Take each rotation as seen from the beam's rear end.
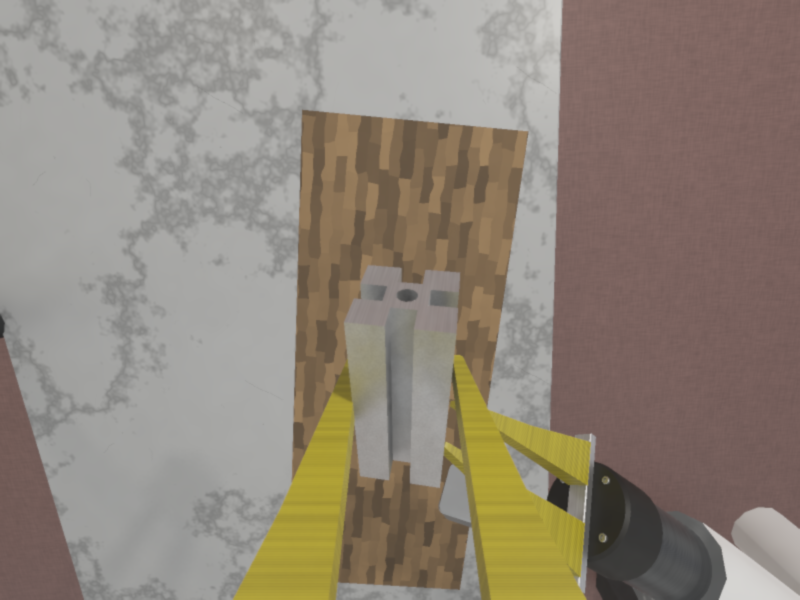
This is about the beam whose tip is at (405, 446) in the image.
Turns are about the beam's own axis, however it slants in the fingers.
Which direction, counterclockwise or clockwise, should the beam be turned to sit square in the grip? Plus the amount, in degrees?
counterclockwise, 9°
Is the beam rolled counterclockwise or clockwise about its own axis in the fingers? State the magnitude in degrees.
clockwise, 9°
